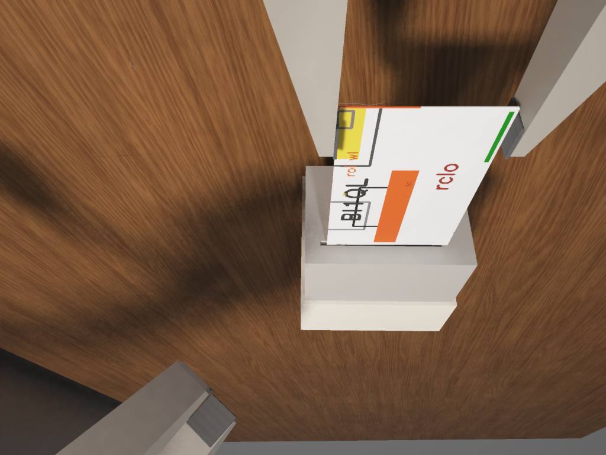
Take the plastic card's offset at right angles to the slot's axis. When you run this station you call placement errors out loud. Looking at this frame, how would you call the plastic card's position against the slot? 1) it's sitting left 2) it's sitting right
2
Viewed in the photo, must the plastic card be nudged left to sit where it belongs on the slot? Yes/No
Yes
